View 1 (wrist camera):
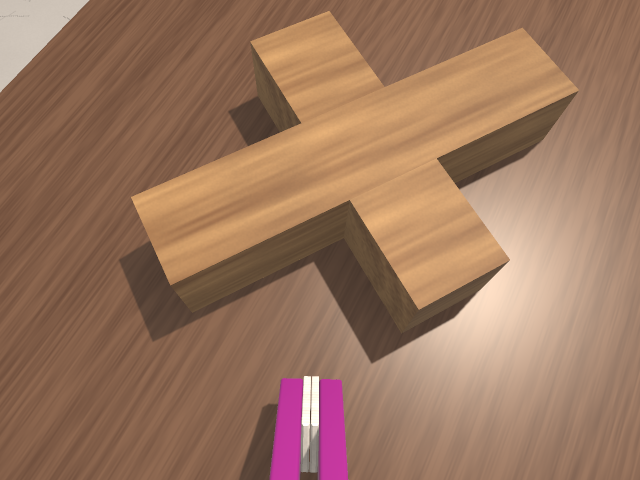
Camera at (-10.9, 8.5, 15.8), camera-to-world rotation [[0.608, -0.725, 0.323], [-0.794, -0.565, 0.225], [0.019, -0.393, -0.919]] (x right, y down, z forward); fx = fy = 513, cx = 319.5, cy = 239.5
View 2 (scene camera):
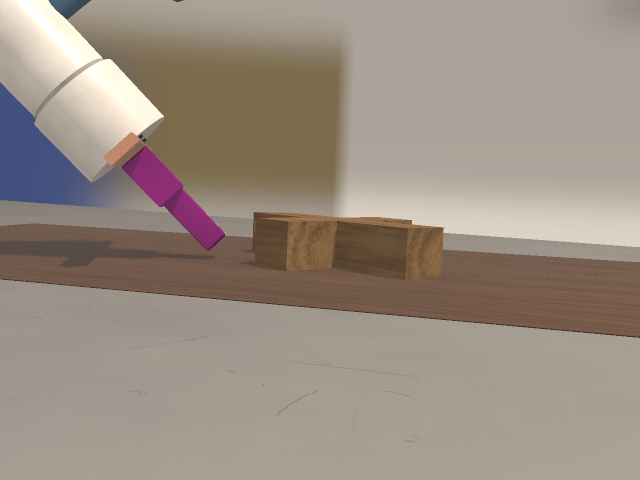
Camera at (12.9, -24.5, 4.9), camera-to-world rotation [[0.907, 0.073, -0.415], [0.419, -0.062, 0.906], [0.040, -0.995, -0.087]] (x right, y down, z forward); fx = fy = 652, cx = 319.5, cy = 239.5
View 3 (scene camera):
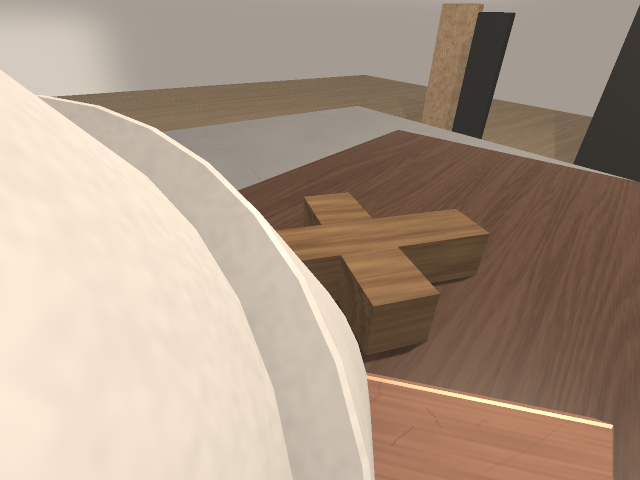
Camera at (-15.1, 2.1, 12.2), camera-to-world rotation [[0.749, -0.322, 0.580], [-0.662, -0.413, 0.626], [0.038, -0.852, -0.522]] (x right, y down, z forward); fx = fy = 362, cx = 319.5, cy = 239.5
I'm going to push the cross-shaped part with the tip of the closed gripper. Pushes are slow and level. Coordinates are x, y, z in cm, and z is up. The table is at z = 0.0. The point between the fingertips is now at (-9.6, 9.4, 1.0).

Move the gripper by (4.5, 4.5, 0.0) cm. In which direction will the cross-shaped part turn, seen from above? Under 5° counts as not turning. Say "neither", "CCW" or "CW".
CW
